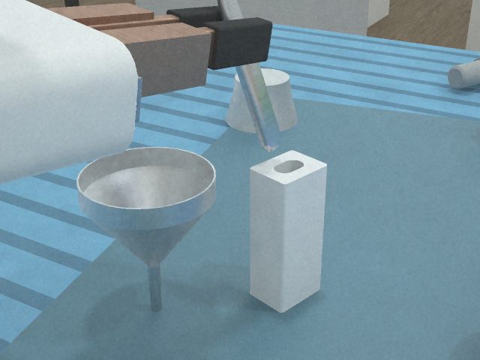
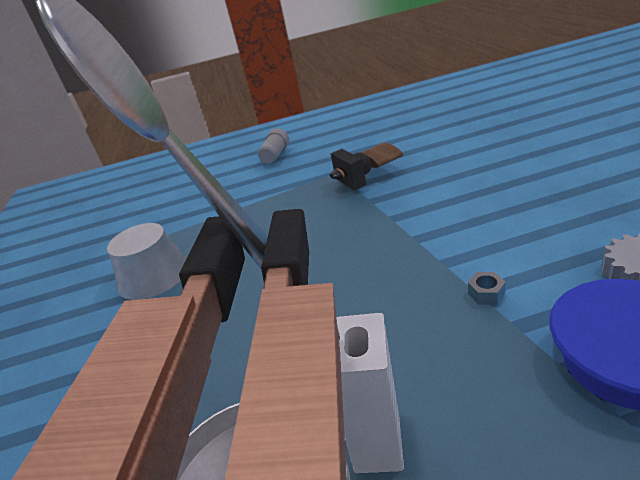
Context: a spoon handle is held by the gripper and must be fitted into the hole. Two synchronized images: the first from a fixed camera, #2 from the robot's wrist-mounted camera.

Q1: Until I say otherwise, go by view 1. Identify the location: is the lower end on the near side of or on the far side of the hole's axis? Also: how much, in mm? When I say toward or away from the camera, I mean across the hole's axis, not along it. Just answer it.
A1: 2.8 mm to the far side
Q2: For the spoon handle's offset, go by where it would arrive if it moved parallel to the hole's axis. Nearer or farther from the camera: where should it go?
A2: nearer
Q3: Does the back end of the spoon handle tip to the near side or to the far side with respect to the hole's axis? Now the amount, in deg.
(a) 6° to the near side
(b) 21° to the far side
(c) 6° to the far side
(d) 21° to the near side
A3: c
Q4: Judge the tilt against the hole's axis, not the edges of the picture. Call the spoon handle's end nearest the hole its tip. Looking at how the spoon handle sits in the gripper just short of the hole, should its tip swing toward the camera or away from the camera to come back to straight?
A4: Its tip should swing 6° away from the camera.
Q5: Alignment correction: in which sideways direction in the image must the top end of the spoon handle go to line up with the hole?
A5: Right
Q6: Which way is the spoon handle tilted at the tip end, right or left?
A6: Right
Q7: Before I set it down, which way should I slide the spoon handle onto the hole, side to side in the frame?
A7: Right
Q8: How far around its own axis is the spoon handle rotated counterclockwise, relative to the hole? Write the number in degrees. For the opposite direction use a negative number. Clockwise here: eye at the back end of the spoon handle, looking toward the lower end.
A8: 8
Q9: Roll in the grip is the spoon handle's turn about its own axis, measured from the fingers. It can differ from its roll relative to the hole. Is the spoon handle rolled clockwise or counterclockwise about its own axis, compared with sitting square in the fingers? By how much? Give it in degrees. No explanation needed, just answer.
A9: 6° counterclockwise
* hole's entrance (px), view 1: [288, 166]
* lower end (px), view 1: [273, 148]
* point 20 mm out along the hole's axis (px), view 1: [290, 127]
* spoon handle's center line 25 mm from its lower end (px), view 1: [257, 99]
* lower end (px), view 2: [334, 335]
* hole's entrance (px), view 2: [356, 341]
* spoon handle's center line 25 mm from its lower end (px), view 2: [303, 298]
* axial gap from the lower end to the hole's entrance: 7.7 mm
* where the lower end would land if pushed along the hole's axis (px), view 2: [338, 348]
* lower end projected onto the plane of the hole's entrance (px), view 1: [273, 163]
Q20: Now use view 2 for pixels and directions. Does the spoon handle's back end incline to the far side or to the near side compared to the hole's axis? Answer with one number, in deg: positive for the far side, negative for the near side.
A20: -5
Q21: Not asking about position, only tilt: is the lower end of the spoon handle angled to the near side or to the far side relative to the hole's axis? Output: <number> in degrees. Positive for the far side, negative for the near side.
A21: 5
